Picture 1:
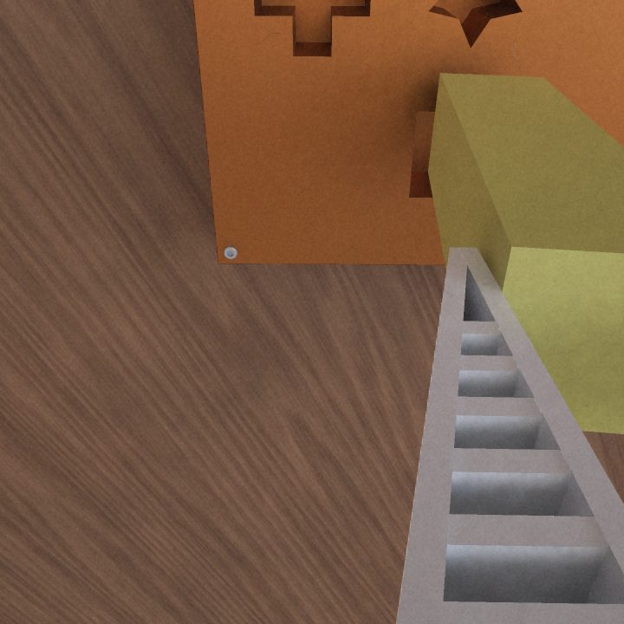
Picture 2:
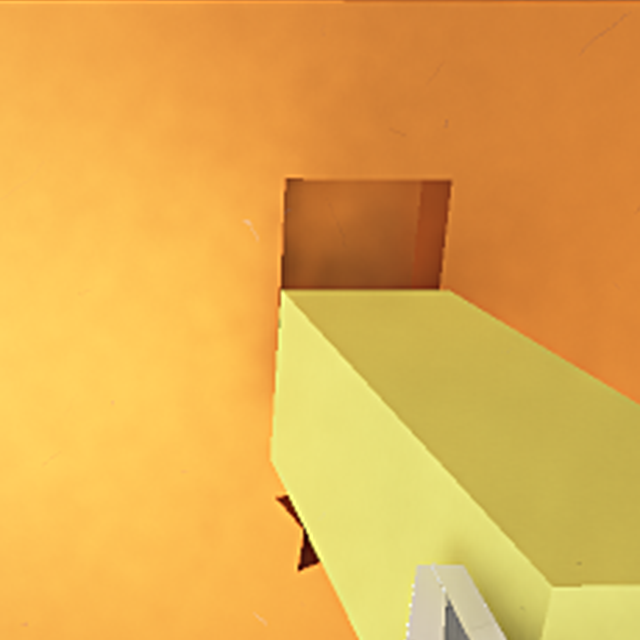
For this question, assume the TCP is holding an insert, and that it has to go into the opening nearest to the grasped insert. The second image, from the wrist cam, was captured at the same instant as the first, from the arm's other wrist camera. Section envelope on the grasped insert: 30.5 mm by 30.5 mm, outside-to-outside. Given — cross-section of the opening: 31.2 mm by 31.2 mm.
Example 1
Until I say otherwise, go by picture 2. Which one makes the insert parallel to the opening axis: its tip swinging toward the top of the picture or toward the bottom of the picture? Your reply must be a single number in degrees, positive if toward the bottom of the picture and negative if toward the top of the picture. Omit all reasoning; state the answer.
1

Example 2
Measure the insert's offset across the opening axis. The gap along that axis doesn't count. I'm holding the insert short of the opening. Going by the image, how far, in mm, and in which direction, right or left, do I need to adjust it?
2.4 mm, right

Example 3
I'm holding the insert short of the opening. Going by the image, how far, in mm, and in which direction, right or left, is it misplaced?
2.4 mm, left

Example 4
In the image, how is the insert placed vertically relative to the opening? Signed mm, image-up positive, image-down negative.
-16.3 mm

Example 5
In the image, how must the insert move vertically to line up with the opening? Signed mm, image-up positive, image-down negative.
+16.3 mm
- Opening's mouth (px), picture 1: [456, 156]
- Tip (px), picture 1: [482, 126]
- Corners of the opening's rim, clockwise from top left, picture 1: [416, 111], [508, 111], [493, 198], [409, 197]
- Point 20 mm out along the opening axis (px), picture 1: [468, 176]
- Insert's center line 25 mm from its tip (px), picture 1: [495, 150]
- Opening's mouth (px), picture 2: [361, 267]
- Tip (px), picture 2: [357, 377]
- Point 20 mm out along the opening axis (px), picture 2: [378, 284]
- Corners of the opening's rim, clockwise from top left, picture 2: [285, 178], [452, 179], [432, 350], [277, 350]
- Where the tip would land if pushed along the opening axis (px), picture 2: [343, 354]
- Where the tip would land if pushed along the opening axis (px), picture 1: [469, 109]

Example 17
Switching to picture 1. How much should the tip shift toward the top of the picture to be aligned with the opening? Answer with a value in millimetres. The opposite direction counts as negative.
-16.3

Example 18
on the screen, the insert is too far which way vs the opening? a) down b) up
b
